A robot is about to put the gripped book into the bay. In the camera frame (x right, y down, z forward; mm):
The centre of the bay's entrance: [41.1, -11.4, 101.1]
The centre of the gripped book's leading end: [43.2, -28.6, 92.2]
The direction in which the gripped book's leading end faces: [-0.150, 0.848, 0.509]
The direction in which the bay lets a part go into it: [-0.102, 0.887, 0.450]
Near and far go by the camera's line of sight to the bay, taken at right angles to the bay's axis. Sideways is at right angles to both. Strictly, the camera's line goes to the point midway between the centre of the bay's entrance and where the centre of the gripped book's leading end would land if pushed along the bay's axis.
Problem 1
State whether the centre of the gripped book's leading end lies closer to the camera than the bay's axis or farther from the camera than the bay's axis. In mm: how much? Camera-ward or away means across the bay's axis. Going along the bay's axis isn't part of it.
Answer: 0.2 mm closer

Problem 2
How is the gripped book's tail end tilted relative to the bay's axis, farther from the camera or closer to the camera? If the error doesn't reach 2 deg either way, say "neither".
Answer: Closer

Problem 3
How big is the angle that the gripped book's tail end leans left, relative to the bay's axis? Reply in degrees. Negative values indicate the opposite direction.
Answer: -4
